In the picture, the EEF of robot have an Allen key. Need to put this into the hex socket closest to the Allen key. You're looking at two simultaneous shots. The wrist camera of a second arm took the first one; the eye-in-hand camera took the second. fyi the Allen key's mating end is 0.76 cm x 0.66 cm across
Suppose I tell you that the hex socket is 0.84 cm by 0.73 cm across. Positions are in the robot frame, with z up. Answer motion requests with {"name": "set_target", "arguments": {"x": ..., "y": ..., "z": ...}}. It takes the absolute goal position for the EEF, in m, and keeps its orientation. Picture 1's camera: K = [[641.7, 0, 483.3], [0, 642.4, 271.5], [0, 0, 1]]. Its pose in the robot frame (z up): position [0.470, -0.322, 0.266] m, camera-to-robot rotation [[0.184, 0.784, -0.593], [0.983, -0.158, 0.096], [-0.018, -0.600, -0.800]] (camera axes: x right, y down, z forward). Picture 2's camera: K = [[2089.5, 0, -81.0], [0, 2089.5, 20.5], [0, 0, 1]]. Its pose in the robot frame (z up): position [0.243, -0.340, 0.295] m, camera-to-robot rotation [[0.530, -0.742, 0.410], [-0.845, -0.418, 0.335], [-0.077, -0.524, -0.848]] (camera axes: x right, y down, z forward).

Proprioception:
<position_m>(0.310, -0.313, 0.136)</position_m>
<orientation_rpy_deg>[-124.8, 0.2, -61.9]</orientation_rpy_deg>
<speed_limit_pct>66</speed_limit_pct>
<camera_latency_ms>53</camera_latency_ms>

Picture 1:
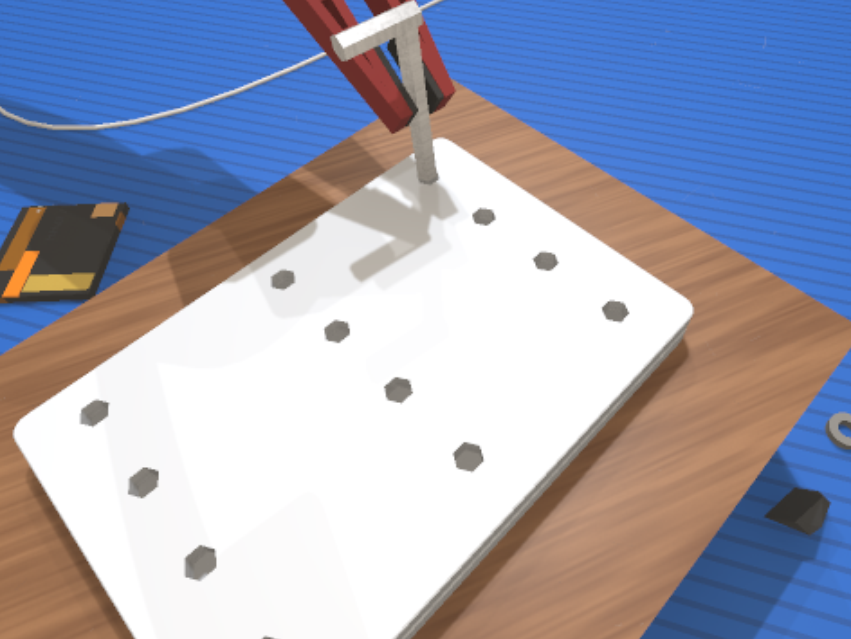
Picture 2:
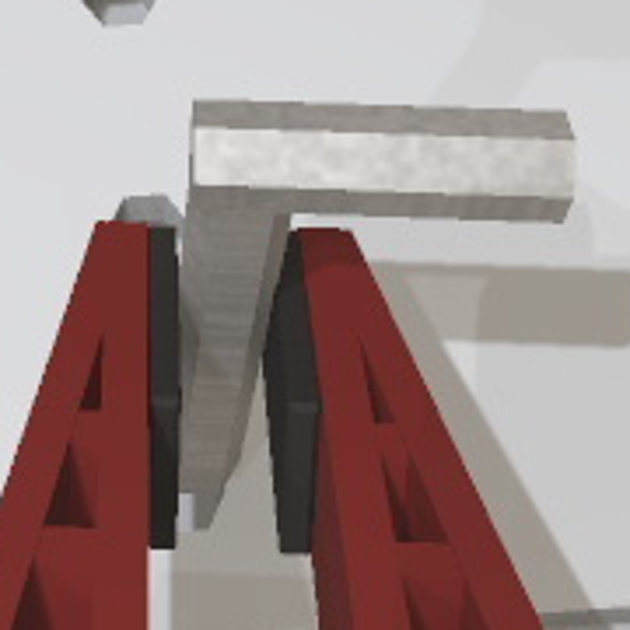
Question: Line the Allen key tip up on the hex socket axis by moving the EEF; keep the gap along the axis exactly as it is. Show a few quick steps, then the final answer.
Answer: Now at (0.310, -0.313, 0.136)
Move by (-0.002, 0.000, 0.000)
x: 0.310 - 0.002 = 0.308
y: -0.313 + 0.000 = -0.313
z: 0.136 + 0.000 = 0.136
So: {"name": "set_target", "arguments": {"x": 0.308, "y": -0.313, "z": 0.136}}
